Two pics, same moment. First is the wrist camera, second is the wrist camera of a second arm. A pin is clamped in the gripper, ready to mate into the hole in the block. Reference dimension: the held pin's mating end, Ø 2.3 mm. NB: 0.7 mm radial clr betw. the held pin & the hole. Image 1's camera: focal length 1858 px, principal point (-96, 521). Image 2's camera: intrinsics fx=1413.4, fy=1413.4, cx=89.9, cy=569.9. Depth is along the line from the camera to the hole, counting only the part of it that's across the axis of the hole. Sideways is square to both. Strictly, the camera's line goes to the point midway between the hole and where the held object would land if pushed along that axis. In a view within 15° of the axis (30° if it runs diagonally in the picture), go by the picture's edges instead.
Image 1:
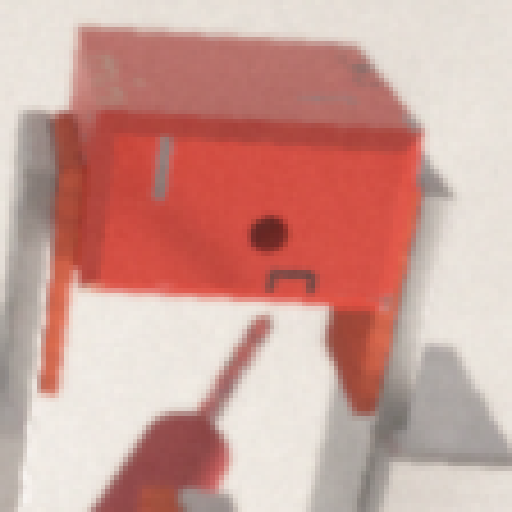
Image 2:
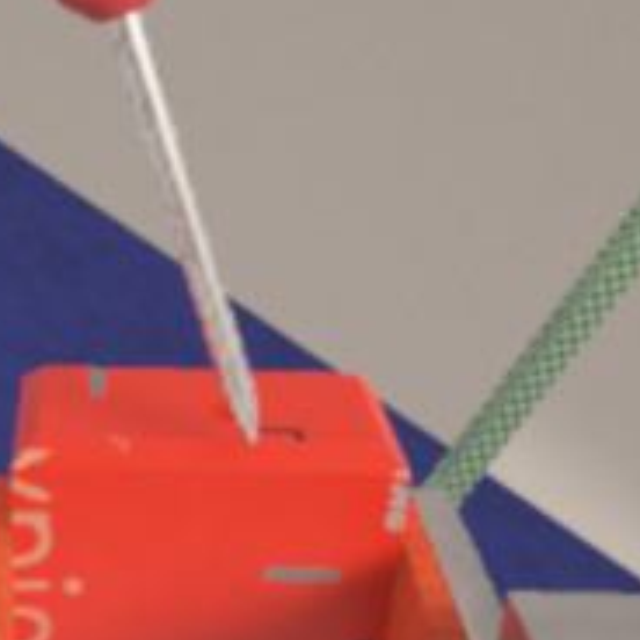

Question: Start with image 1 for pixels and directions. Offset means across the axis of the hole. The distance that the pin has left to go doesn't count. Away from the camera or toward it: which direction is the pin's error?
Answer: Away from the camera.
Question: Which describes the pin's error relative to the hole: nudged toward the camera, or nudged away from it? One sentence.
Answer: It's nudged away from the camera.
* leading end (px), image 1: (268, 315)
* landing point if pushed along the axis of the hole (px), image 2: (254, 451)
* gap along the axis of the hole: 0.6 mm
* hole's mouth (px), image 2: (231, 410)
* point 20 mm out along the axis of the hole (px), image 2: (251, 158)
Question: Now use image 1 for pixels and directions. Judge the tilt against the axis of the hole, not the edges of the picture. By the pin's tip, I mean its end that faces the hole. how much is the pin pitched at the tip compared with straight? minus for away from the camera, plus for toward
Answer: -10°
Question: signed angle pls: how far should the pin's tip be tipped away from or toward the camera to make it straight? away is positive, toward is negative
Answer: -10°
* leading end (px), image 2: (255, 443)
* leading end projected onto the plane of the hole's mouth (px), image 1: (267, 312)
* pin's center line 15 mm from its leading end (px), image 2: (198, 259)
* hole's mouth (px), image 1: (269, 234)
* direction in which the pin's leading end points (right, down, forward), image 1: [0.36, -0.42, 0.83]
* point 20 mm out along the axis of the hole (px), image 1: (304, 313)
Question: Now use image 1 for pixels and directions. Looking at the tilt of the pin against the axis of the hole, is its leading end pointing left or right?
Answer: right
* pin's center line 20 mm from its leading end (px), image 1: (222, 390)
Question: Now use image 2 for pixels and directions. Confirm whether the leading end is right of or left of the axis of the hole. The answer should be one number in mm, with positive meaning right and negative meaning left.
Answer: +2.0
